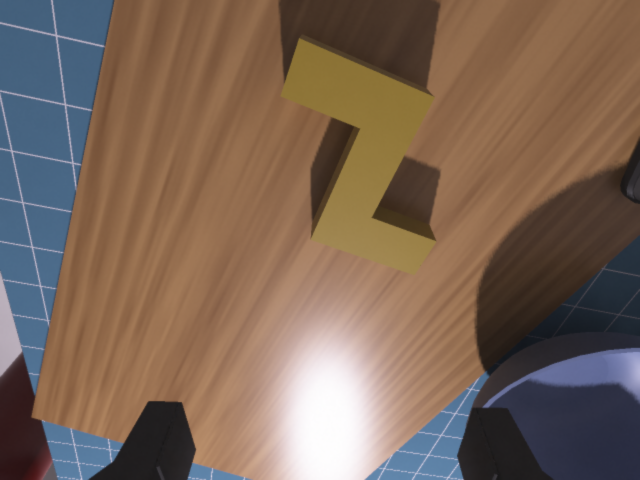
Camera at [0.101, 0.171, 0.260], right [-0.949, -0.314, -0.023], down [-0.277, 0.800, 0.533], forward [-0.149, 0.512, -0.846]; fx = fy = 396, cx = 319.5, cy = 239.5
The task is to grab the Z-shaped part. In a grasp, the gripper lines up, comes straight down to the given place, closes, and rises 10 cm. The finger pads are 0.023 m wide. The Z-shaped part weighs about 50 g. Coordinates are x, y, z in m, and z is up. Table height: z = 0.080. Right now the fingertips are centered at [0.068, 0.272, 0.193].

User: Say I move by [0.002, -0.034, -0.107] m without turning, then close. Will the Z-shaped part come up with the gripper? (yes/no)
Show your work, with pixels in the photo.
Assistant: Open fingertips: [263, 175] and [431, 176]
Their height above the table: 0.006 m
Way in: clear.
The fingers overlap it by 0.010 m from their tips.
Width at the pads: 0.031 m
Once gripped, the pads press on it head-on.
Weight: about 50 g
Center of mass: [364, 169], 0.004 m horizontally from the middle of where it's gripped
The pads can hold that.
Answer: yes
